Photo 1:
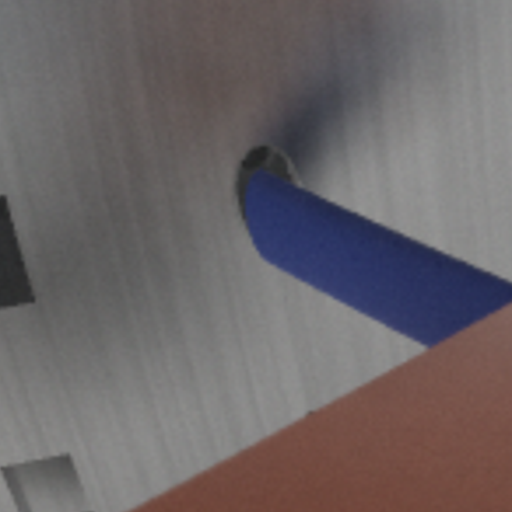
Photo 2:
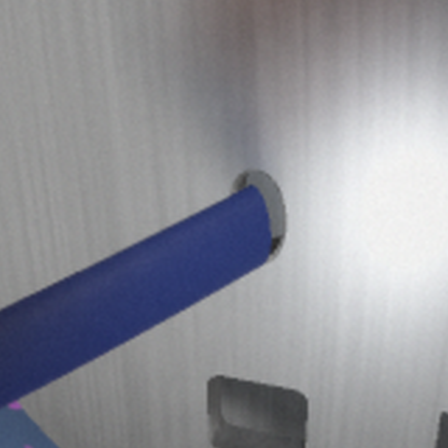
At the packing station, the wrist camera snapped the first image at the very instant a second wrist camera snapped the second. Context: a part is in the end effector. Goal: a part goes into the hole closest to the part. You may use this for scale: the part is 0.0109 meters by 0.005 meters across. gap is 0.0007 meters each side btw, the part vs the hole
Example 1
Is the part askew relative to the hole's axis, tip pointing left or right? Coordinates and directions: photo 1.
Left

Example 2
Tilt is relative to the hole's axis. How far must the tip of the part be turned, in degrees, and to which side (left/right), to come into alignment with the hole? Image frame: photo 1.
29 degrees, right

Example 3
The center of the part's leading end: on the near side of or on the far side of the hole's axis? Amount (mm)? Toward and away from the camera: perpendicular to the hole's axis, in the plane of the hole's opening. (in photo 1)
Far side, 0.3 mm

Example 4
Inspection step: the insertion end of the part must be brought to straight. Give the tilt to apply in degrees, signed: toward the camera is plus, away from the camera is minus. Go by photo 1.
-3°

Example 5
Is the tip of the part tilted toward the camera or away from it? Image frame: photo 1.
toward
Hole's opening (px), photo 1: (269, 202)
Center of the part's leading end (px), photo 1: (267, 217)
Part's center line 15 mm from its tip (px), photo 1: (361, 265)
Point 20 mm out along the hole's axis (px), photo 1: (302, 303)
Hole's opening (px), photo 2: (256, 218)
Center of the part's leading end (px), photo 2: (256, 226)
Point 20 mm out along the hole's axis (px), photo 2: (202, 312)
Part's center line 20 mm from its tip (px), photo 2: (123, 297)
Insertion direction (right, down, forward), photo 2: [0.48, -0.42, 0.77]
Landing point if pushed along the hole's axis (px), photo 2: (261, 216)
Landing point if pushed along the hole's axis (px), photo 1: (264, 206)

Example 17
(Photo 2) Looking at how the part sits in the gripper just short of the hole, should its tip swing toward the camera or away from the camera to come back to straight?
Its tip should swing 14° away from the camera.

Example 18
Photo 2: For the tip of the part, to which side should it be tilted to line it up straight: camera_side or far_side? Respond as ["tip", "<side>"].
["tip", "far_side"]
